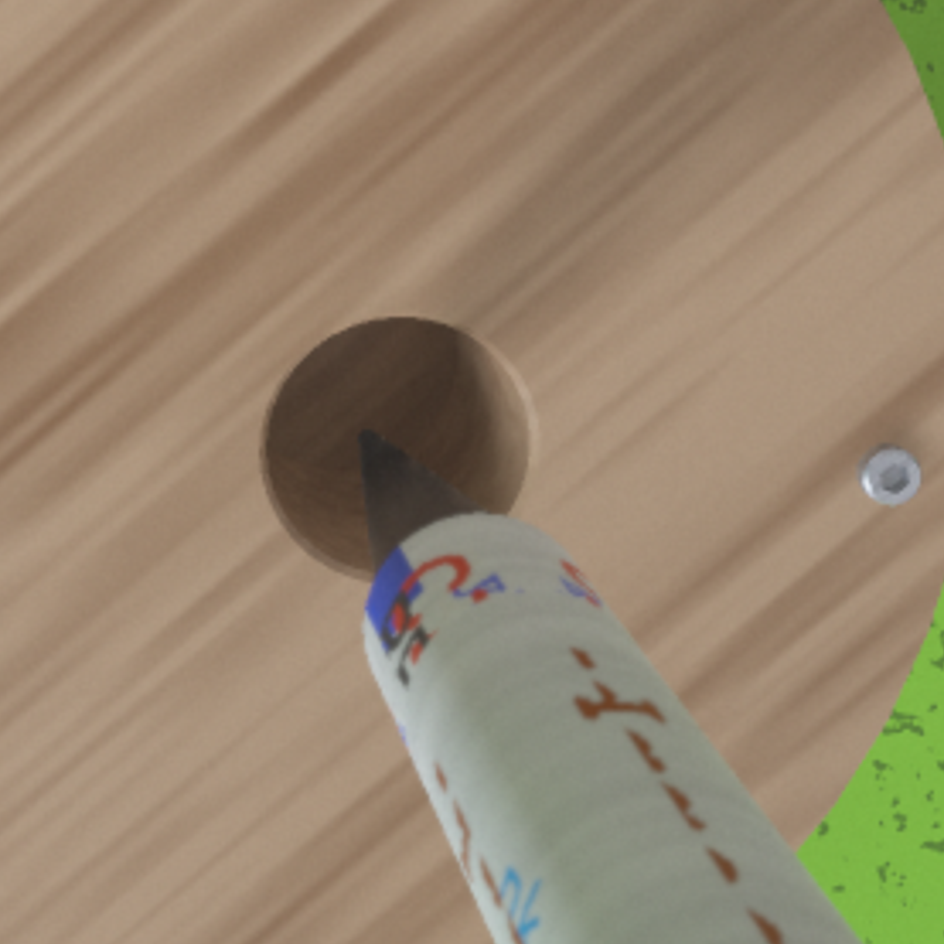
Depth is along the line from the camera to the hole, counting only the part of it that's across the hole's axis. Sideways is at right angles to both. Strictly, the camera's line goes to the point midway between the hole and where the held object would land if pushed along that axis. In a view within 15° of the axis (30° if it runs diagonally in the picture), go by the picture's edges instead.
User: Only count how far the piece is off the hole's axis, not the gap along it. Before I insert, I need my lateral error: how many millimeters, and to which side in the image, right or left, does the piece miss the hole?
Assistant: 2.0 mm, left
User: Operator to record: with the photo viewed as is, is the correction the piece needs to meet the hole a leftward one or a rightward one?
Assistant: Rightward
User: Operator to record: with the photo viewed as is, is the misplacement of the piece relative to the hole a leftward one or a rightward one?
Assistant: Leftward
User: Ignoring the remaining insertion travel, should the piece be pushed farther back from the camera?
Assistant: Yes.
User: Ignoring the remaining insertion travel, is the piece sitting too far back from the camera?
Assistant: No.
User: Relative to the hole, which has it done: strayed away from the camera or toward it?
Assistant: toward
